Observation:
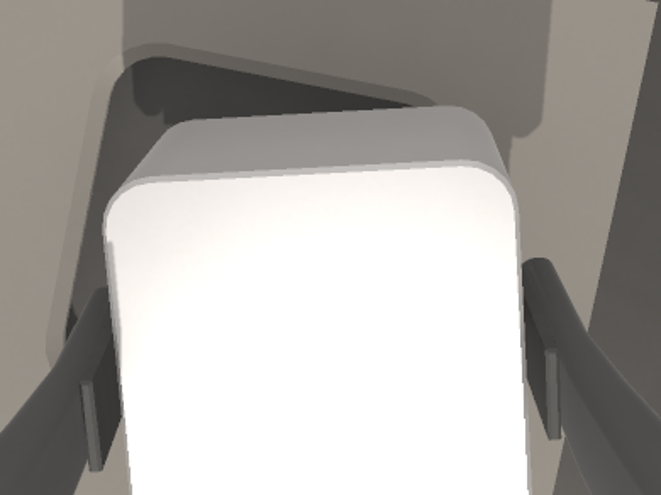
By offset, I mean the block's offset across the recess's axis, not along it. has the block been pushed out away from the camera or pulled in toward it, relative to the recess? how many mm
pushed out away from the camera, 1.1 mm
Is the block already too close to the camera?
No
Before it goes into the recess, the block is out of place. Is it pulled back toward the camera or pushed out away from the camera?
Pushed out
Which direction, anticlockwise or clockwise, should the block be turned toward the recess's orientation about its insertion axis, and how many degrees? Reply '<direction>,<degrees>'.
clockwise,15.2
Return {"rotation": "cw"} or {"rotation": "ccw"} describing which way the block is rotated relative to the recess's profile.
{"rotation": "ccw"}
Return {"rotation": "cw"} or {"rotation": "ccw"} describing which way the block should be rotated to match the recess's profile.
{"rotation": "cw"}
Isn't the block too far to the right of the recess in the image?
Yes
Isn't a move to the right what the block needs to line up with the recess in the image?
No
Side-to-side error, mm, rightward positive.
10.6 mm
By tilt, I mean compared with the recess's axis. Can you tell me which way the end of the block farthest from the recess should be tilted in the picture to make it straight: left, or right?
Right
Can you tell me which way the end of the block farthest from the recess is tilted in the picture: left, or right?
Left
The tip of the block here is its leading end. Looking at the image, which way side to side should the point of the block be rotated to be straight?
Left
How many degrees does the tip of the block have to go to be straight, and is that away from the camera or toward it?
4.8°, away from the camera
